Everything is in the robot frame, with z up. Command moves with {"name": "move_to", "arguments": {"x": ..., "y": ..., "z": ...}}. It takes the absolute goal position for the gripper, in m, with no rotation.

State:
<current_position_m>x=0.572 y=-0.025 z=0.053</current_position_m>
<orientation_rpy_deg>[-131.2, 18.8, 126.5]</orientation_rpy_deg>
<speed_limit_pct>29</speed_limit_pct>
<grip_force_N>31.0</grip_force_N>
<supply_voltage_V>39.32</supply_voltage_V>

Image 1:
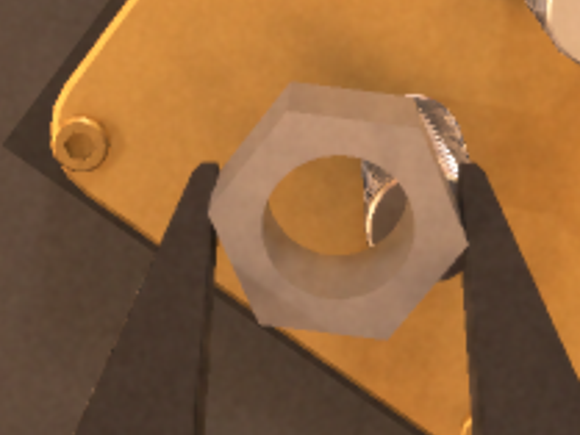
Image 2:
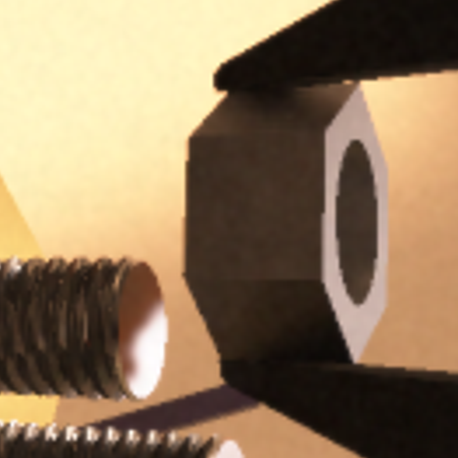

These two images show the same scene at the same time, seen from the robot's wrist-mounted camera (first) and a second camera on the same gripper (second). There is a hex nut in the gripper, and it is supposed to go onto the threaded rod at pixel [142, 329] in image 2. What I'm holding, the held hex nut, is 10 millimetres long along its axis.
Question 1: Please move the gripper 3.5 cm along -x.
{"name": "move_to", "arguments": {"x": 0.537, "y": -0.025, "z": 0.053}}
